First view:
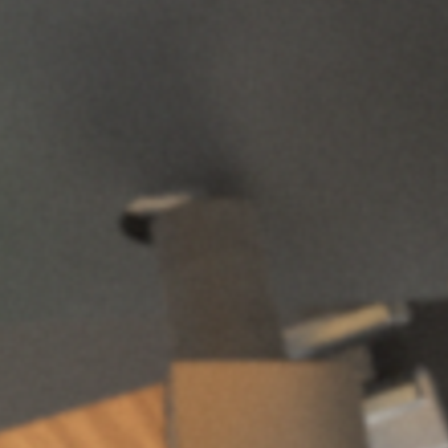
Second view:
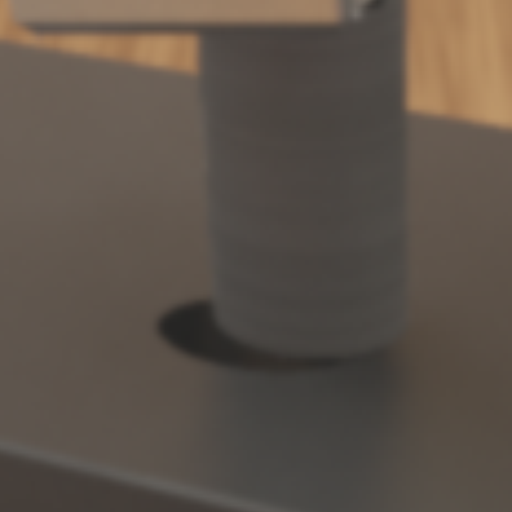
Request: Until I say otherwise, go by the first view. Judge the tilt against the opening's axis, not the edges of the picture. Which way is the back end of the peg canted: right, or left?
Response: It's canted left.
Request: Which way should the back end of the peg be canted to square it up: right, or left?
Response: It should be canted right.
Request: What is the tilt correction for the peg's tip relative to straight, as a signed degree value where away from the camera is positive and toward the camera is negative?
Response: +8°
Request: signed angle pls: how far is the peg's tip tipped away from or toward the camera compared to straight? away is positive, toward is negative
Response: -8°
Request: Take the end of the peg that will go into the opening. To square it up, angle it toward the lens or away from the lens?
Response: Away from the lens
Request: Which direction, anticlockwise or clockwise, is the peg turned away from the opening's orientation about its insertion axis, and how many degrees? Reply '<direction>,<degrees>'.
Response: anticlockwise,5
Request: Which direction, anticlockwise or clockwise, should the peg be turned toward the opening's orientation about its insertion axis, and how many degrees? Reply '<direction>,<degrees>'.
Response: clockwise,5
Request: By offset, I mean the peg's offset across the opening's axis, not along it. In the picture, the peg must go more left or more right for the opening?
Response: More left
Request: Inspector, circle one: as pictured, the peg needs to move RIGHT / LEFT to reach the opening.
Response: Left
